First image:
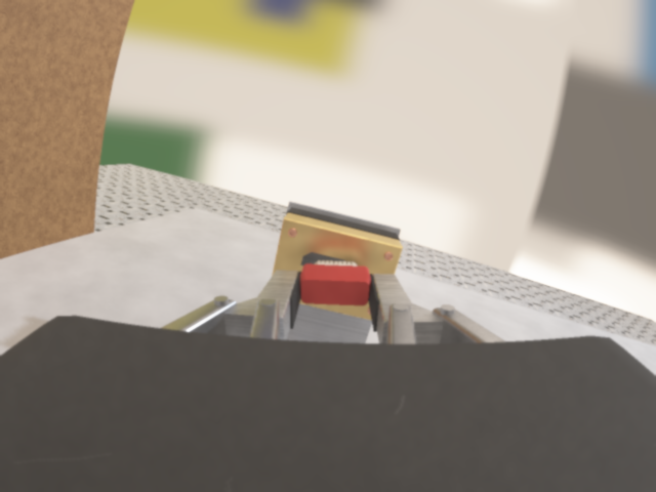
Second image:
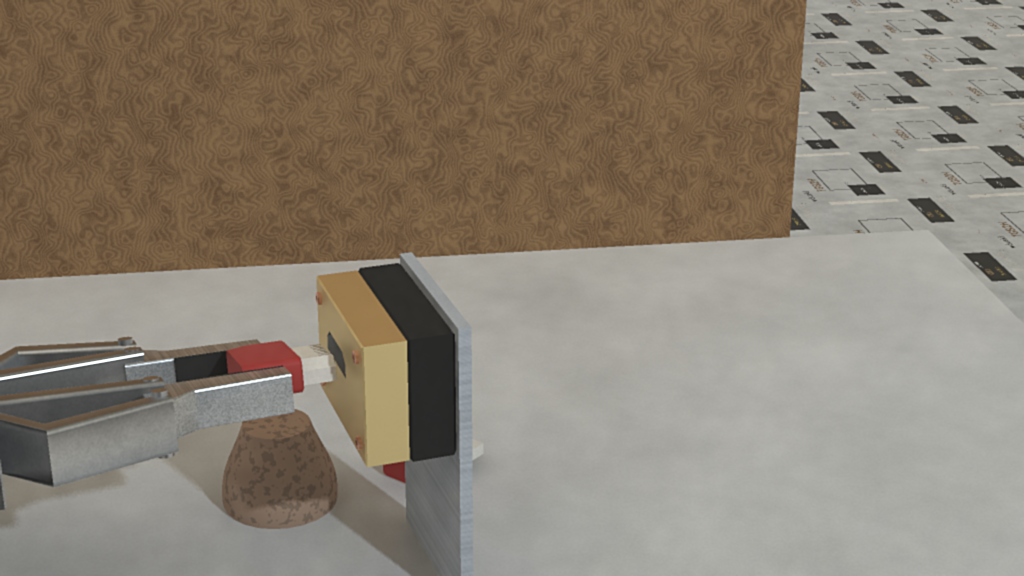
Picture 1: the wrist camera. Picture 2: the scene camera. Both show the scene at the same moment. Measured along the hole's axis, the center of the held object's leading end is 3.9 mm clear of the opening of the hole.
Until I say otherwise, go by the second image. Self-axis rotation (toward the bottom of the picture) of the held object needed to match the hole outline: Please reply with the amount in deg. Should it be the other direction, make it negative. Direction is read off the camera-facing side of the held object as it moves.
+12

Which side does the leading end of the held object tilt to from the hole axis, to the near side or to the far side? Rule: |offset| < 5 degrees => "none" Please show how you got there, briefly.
Leading end at x=327, y=360
10 mm back along its center line: x=295, y=365
If it were straight, that would be at x=295, y=365
The difference has a component of 0.1 px to the near side
At about 0.61 px/mm, that's 0.1 / 0.61 = 0.2 mm
Its tail end leans asin(0.2 / 10) = 1° that way, so its leading end points to the far side
So: none

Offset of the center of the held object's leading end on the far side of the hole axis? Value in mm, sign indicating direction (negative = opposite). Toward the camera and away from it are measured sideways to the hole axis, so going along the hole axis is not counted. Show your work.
The second image: leading end at x=327, y=360, hole at x=336, y=352
The first image: leading end at x=335, y=268, hole at x=326, y=263
Let g be the gap along the axis, d the offset away from the second image's camera, and s the offset downward in the second image
s ≈ 2.0 mm
In the second image it looks 2.9 mm out along the axis: 0.98 g + 0.21 d = 2.9
In the first image it looks 4.6 mm across the axis (right is positive): -0.93 d + 0.37 s = 4.6
Solving: g = 3.8 mm, d = -4.2 mm
So: -4.2

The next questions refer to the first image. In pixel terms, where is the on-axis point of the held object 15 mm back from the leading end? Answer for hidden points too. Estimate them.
x=335, y=280

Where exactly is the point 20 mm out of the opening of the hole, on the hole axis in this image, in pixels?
x=323, y=278

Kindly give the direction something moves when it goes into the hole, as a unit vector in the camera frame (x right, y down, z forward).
[0.05, -0.26, 0.96]

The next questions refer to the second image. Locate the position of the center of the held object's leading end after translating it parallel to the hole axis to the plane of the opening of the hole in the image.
x=339, y=358

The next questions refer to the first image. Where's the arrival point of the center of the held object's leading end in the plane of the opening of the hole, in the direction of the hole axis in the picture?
x=336, y=266
